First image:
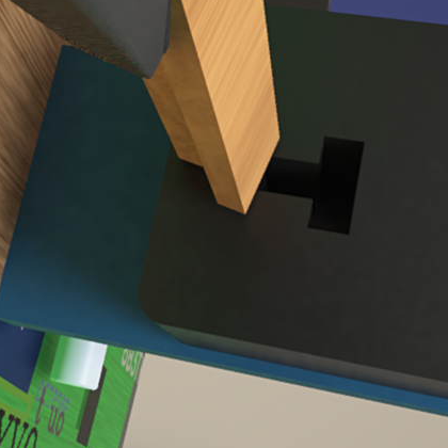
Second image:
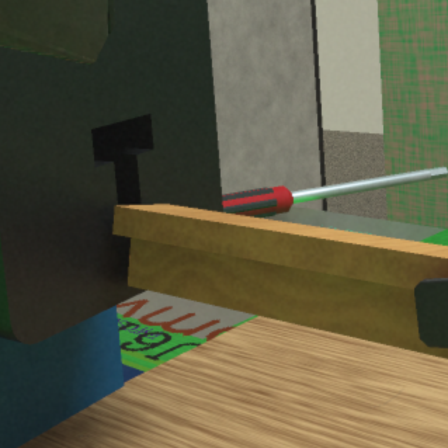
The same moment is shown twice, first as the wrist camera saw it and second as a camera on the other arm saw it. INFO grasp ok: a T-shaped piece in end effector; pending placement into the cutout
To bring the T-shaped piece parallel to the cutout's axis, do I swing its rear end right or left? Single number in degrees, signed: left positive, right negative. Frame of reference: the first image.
-1.0
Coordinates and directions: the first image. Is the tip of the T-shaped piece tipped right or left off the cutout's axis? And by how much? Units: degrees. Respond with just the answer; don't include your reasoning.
1.0° right
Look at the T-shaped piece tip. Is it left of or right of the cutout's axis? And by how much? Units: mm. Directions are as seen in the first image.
16.6 mm left
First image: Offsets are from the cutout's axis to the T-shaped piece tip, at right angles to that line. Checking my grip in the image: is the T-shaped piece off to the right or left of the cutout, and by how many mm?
Left, 16.6 mm
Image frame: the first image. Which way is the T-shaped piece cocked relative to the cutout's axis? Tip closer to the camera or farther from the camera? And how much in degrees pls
1.7° closer
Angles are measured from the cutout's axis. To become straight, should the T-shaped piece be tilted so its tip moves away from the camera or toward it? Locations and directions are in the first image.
It should be tilted so its tip moves away from the camera.
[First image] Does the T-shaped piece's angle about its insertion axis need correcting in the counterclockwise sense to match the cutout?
Yes.
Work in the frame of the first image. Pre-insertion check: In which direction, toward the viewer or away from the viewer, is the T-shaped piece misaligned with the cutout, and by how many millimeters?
Away from the viewer, 5.9 mm
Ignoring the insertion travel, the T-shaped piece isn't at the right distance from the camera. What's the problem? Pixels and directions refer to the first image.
It's too far from the camera.
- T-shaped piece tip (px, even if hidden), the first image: [223, 161]
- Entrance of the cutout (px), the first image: [307, 180]
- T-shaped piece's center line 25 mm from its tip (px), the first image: [208, 114]
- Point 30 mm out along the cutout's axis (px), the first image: [309, 128]
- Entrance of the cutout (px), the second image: [126, 165]
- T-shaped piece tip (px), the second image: [137, 244]
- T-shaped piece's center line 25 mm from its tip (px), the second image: [229, 262]
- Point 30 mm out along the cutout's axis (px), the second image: [240, 174]
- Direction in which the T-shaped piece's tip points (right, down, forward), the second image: [-0.74, -0.08, 0.66]
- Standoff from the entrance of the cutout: 1.7 mm
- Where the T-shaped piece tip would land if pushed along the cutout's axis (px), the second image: [131, 243]
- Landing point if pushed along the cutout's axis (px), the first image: [223, 163]
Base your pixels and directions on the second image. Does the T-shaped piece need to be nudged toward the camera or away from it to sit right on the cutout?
Toward it
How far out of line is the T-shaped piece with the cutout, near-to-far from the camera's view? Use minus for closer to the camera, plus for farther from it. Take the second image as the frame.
+4.8 mm
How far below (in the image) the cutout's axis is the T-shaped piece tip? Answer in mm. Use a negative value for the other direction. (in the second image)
16.9
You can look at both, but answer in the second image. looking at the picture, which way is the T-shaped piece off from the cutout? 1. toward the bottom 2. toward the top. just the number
1
